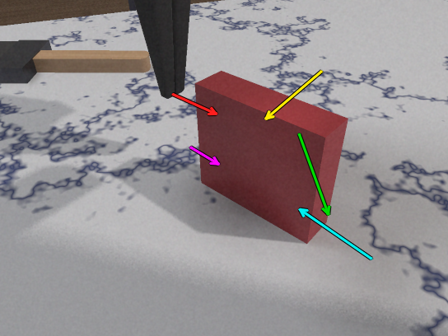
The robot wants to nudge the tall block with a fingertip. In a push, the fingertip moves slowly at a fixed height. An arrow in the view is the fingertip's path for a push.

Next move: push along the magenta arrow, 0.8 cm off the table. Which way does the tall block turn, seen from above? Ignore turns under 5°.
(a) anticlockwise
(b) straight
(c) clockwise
b
